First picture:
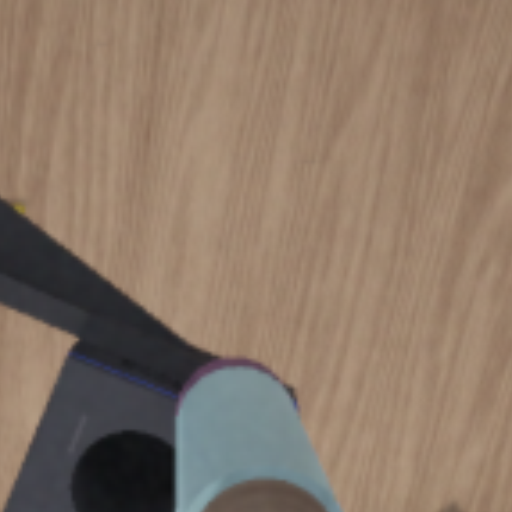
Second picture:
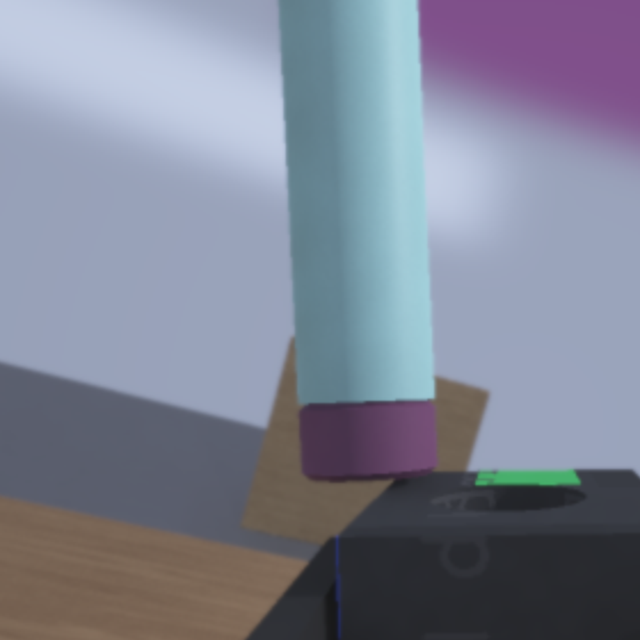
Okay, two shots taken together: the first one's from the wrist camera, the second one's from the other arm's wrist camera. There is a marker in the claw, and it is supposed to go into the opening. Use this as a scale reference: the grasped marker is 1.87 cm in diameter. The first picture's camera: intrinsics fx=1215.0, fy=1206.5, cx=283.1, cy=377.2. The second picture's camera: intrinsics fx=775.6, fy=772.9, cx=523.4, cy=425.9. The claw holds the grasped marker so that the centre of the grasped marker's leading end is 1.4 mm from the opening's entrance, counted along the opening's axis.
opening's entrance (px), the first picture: [131, 489]
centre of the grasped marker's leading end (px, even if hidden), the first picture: [234, 411]
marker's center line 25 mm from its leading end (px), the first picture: [242, 447]
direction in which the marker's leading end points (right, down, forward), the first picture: [-0.08, -0.18, 0.98]
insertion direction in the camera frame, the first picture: [-0.03, -0.19, 0.98]
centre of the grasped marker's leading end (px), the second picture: [370, 475]
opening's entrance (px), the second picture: [507, 496]
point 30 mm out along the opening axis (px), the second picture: [503, 258]
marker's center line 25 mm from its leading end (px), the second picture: [362, 297]
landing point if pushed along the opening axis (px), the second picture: [371, 485]
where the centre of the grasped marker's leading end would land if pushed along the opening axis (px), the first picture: [234, 410]
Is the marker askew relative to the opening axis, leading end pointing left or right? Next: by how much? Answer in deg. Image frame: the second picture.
1° right
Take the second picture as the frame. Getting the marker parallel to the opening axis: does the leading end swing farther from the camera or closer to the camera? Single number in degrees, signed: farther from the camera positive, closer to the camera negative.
3
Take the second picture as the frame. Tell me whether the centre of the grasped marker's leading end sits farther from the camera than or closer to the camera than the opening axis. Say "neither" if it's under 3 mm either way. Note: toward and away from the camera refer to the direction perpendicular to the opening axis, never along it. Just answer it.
farther
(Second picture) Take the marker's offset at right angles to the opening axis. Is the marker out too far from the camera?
Yes
